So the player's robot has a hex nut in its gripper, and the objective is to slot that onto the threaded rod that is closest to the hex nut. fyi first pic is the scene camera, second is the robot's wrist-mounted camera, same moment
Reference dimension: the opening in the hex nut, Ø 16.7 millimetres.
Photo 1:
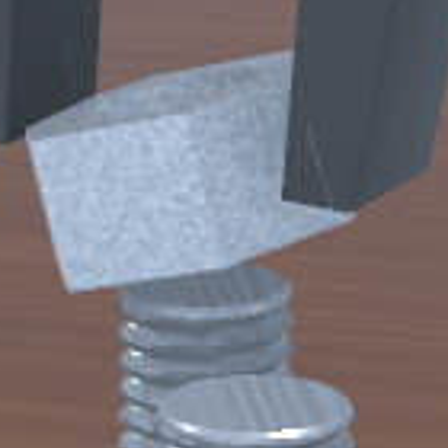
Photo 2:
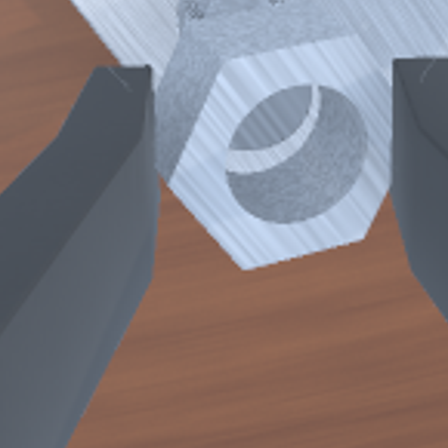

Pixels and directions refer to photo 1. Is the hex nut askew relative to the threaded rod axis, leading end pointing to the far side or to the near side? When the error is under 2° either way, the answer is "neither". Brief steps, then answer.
If it were straight, the hex nut would be seen about 74° from end-on
It's seen about 80° from end-on
Its rear end leans 80 - 74 = 6° to the far side, so its leading end points to the near side
=> Near side
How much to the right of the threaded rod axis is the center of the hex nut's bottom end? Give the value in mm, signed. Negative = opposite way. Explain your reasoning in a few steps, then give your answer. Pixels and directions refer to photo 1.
Leading end at (203, 243), threaded rod at (204, 283)
Gap along the axis ≈ 3.6 mm
Pushed straight on, it lands at (203, 283)
Its miss has a component of 0.5 px left
Scale that way ≈ 11.3 px/mm
Offset = 0.5 / 11.3 = 0.0 mm
=> 0.0
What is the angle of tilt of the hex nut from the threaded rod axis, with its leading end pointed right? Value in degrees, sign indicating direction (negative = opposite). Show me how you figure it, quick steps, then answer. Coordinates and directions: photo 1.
Leading end at (203, 243)
10 mm back along its center line: (177, 133)
If it were straight, that would be at (202, 132)
The difference has a component of 25.8 px left
At about 11.46 px/mm, that's 25.8 / 11.46 = 2.3 mm
Its rear end leans asin(2.3 / 10) = 13° that way, so its leading end points right
=> 13
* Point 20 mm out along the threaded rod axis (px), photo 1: (202, 60)
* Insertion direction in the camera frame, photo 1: [0.03, 0.94, 0.35]
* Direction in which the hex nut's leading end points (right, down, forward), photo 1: [0.25, 0.94, 0.24]
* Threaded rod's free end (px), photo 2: (251, 96)
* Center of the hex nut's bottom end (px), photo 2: (255, 109)
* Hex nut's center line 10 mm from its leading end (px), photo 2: (286, 142)
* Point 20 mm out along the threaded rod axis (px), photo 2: (270, 172)
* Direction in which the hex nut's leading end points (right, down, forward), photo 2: [-0.35, -0.31, 0.88]
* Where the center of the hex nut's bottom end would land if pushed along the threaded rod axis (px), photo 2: (252, 97)
